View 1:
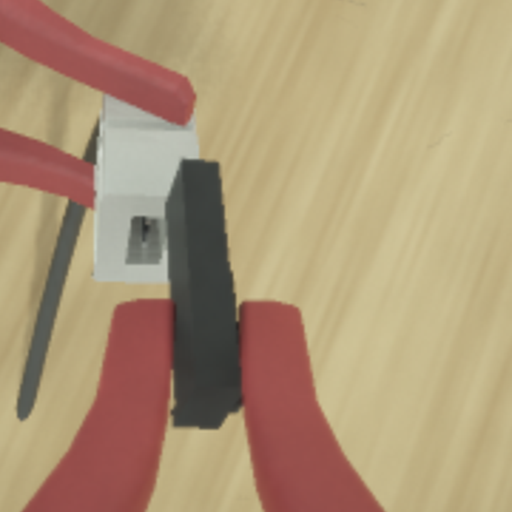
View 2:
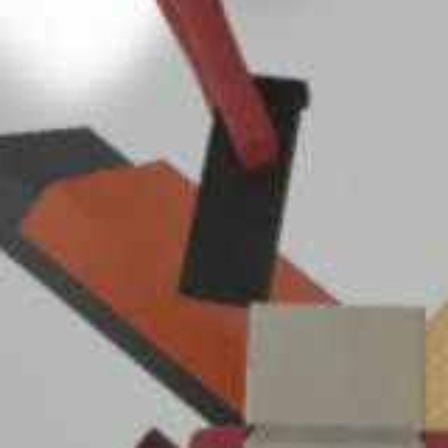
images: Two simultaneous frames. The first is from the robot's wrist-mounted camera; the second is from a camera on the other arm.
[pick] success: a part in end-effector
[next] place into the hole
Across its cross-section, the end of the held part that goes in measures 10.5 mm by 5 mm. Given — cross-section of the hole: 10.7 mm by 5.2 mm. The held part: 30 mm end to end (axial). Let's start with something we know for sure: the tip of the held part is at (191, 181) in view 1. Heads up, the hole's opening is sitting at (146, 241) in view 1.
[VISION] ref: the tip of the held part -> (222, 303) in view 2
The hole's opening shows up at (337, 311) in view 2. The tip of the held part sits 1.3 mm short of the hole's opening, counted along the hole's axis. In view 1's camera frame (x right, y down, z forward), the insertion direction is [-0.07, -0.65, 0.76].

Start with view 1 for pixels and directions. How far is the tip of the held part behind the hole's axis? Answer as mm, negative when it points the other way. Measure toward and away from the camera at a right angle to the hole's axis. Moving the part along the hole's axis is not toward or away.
-13.4
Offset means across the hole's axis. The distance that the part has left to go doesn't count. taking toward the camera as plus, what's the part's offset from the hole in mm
+13.4 mm
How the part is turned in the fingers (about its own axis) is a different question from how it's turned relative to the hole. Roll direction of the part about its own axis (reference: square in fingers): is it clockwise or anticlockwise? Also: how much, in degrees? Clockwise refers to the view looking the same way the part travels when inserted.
Clockwise, 13°
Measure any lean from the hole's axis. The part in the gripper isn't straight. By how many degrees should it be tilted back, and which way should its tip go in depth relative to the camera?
8°, tip away from the camera
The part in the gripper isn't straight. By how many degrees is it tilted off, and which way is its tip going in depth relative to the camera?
8°, tip toward the camera
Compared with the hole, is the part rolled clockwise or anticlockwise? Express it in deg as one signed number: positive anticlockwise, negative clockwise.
-4
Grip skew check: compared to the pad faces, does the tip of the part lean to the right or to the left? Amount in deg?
Left, 5°
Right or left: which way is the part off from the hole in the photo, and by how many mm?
Right, 6.6 mm
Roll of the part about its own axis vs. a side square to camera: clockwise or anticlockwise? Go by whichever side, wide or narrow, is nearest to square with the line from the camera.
Clockwise
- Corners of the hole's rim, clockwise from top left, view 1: (131, 216), (169, 217), (160, 265), (124, 264)
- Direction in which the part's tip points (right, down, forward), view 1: [-0.07, -0.75, 0.66]
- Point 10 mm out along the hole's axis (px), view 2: (339, 229)
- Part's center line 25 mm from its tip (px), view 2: (258, 115)
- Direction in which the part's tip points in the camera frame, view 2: [-0.15, 0.95, -0.27]
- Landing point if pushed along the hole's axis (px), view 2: (221, 313)
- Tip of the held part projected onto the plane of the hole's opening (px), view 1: (190, 174)
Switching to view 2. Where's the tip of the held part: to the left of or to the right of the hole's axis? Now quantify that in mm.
Left, 13.9 mm
